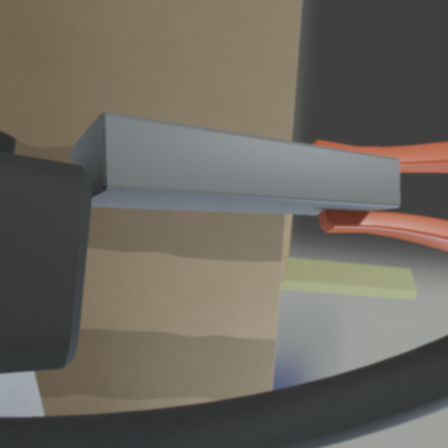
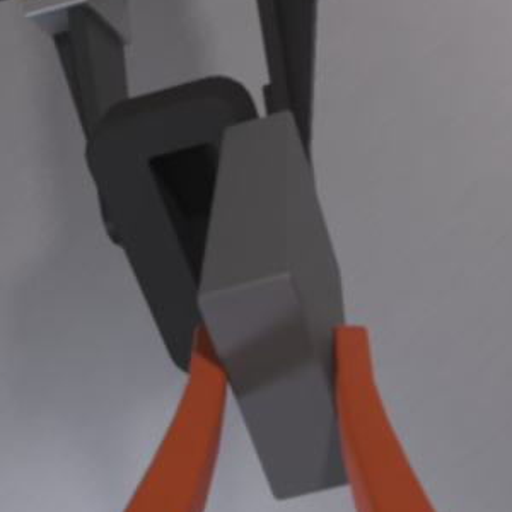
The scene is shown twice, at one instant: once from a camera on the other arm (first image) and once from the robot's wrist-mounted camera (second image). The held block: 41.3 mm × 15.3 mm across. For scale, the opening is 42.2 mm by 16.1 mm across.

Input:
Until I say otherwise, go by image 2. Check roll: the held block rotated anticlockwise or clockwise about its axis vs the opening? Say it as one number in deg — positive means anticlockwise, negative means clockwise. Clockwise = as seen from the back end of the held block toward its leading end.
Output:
-0.5

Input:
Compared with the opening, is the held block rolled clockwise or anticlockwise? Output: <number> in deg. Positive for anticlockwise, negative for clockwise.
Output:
-0.5

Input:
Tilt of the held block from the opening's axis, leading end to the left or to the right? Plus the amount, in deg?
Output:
4.6 degrees left

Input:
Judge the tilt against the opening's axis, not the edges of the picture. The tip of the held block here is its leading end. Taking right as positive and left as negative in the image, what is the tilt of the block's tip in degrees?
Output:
-4.6°

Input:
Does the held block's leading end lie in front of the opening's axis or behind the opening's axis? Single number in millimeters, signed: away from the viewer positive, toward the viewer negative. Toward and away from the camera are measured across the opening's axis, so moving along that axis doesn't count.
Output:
-13.2

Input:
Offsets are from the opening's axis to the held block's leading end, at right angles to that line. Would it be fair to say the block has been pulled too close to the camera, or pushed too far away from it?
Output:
pulled

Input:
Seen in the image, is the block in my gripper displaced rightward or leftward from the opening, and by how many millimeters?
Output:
Rightward, 14.1 mm

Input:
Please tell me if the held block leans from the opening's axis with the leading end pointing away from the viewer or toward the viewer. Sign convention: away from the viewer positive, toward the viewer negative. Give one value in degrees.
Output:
3.3

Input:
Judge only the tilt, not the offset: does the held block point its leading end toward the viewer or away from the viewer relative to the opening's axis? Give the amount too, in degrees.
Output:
3.3 degrees away

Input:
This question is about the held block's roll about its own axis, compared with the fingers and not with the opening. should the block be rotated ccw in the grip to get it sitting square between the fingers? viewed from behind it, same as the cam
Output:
no

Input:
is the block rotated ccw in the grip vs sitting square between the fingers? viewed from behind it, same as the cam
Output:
yes

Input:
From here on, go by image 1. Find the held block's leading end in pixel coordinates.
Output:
(84, 165)

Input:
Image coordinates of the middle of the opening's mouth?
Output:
(64, 249)

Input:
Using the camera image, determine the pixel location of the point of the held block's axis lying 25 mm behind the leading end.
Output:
(200, 175)

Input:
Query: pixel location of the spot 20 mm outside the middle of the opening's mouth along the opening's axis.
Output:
(161, 255)

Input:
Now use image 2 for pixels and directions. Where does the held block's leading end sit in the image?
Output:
(284, 204)

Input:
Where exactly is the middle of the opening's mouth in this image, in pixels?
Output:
(211, 233)

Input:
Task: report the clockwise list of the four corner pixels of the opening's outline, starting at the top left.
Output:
(145, 158), (213, 140), (272, 303), (208, 317)

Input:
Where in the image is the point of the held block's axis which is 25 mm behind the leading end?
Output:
(284, 253)

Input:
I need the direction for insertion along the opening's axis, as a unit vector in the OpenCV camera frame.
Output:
[0.08, -0.54, 0.84]

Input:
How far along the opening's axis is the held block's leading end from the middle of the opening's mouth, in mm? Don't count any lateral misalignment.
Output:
1.8 mm

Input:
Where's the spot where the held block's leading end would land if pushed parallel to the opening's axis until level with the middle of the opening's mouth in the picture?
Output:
(285, 201)

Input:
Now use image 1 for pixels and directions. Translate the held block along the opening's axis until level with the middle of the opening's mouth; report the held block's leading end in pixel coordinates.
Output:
(74, 163)

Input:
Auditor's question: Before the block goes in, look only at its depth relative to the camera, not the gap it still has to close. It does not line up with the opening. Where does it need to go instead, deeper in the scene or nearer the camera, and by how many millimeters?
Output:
Deeper in the scene, 1.8 mm
